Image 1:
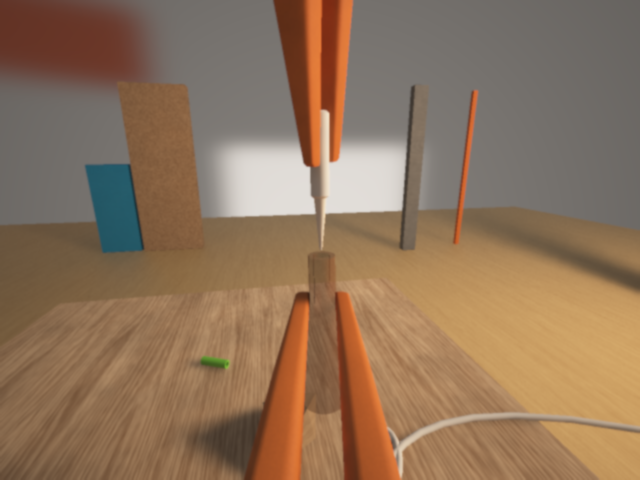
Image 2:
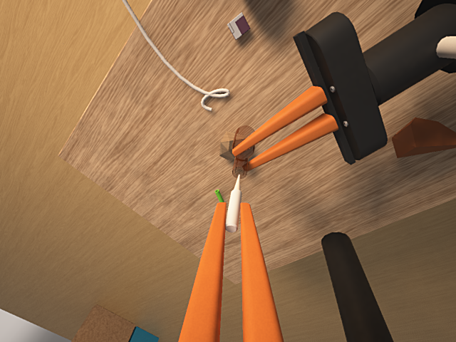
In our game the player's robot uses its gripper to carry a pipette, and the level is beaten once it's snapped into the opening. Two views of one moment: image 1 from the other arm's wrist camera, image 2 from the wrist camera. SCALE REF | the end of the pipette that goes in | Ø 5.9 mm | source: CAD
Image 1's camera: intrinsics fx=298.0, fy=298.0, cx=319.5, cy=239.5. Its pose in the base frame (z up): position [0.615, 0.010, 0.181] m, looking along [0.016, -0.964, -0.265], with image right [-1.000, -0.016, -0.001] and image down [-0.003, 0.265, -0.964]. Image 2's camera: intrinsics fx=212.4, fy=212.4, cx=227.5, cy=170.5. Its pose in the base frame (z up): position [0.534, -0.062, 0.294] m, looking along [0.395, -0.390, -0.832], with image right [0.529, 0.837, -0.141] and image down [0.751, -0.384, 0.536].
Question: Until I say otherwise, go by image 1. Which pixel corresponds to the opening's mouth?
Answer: (321, 255)
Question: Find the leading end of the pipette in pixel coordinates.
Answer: (320, 249)
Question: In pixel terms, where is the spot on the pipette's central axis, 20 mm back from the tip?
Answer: (320, 208)
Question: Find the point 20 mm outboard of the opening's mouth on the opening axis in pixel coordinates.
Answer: (320, 214)
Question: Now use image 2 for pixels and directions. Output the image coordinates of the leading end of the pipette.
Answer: (239, 174)
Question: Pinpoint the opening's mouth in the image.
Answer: (239, 172)
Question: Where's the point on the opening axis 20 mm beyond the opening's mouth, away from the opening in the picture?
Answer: (237, 186)
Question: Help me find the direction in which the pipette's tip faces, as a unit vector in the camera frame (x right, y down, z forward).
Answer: [0.13, -0.55, 0.83]
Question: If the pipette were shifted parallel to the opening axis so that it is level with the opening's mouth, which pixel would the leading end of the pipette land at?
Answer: (239, 173)
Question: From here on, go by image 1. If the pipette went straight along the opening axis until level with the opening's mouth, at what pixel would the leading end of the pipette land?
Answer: (320, 255)
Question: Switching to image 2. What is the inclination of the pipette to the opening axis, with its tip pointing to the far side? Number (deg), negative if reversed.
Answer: 0
